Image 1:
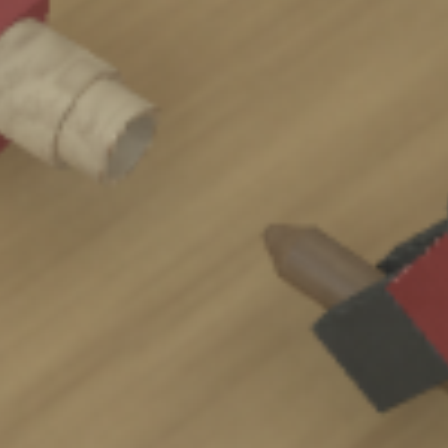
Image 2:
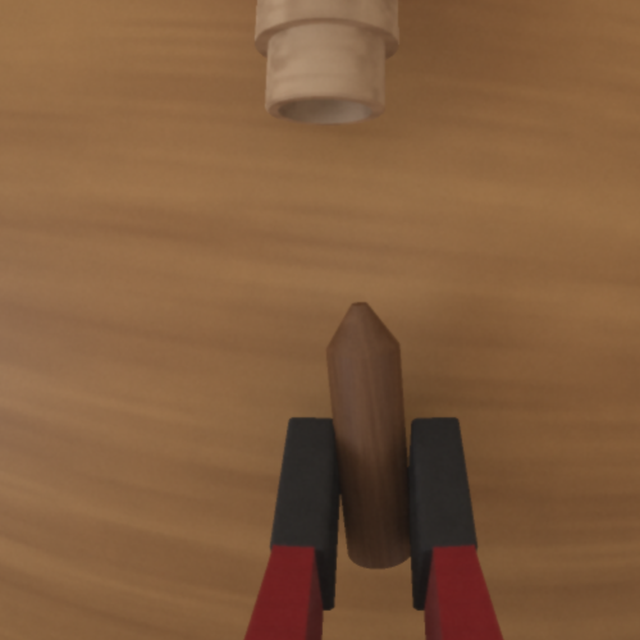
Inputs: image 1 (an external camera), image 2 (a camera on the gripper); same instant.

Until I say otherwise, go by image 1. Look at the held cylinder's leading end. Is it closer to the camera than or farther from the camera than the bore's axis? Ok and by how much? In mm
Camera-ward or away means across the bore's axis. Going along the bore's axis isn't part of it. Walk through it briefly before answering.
Image 1: tip at [265, 230], bore at [130, 146]
Image 2: tip at [359, 303], bore at [325, 112]
Let g be the gap along the axis, d the offset away from image 1's camera, and s the offset downward in image 1
s ≈ -0.1 mm
In image 1 it looks 28.4 mm out along the axis: 0.93 g + 0.37 d = 28.4
In image 2 it looks 5.3 mm across the axis (right is positive): 0.68 d - 0.73 s = 5.3
Solving: g = 27.5 mm, d = 7.7 mm
So: Farther, 7.7 mm

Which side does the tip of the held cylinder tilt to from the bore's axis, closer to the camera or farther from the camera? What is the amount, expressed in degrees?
Closer, 10 deg

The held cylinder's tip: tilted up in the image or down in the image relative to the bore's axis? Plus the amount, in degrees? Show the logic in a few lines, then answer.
Tip at [265, 230]
10 mm back along its center line: [311, 261]
If it were straight, that would be at [310, 258]
The difference has a component of 2.2 px down in the image
At about 5.6 px/mm, that's 2.2 / 5.6 = 0.4 mm
Its back end leans asin(0.4 / 10) = 2° that way, so its tip points up in the image
So: Up, 2 deg
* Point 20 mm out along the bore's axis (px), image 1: [219, 202]
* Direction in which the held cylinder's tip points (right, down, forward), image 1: [-0.78, -0.55, 0.30]
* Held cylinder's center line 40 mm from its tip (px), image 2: [378, 529]
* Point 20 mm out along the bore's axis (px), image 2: [323, 252]
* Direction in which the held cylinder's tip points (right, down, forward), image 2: [-0.07, -1.00, -0.06]
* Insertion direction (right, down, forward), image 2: [0.00, -0.99, 0.10]
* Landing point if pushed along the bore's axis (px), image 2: [359, 121]
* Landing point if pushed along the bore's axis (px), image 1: [144, 154]
